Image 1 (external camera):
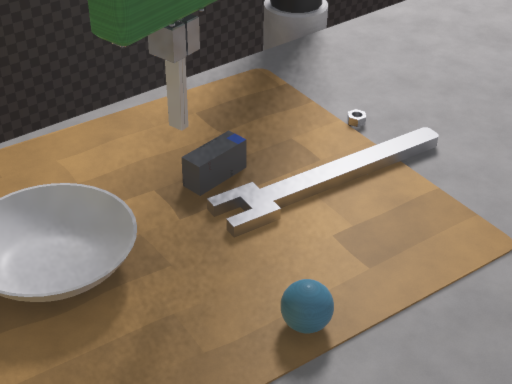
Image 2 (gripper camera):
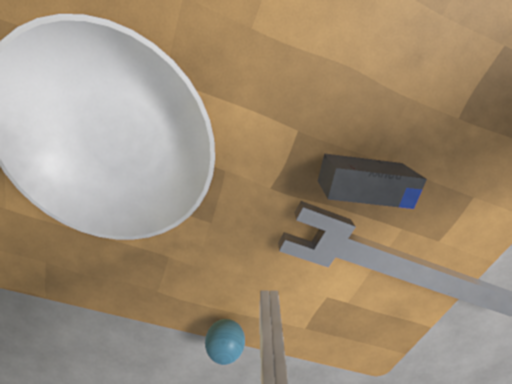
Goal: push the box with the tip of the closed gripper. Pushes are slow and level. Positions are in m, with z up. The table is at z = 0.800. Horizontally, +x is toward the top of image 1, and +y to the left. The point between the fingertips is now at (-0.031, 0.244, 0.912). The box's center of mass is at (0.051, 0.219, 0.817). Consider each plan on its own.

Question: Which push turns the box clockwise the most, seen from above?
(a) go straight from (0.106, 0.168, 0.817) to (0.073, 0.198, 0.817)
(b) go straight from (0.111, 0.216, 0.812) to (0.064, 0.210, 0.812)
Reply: (b)

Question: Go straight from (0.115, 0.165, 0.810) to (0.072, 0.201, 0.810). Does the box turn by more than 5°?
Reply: No

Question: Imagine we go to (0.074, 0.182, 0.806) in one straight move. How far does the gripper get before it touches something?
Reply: About 0.119 m

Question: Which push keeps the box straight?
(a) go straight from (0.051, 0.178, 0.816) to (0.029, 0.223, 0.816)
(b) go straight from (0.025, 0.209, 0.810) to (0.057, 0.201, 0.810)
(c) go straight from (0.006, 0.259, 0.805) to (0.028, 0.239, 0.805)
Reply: (c)
